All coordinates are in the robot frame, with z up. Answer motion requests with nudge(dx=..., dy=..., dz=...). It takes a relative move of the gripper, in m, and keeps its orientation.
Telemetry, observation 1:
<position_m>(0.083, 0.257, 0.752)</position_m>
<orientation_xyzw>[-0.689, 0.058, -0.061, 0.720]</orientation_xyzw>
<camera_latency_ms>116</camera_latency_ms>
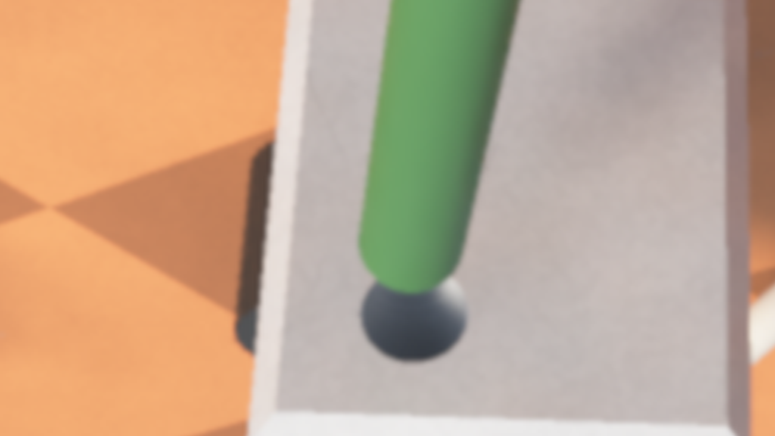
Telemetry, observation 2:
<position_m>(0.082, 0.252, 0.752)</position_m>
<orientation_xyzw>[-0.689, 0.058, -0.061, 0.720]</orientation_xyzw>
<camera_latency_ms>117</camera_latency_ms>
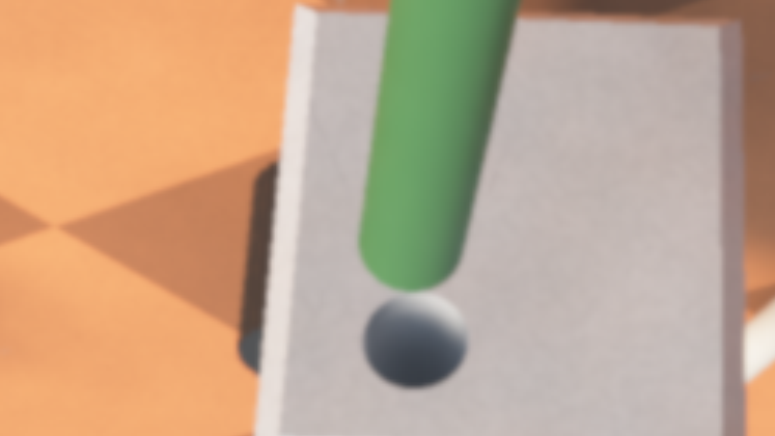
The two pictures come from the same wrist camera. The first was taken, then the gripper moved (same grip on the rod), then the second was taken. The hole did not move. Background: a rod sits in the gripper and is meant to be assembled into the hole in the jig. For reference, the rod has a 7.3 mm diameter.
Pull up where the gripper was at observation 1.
(0.083, 0.257, 0.752)
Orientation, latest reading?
[-0.689, 0.058, -0.061, 0.720]
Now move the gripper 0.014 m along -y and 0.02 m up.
nudge(dx=0.000, dy=-0.014, dz=0.020)
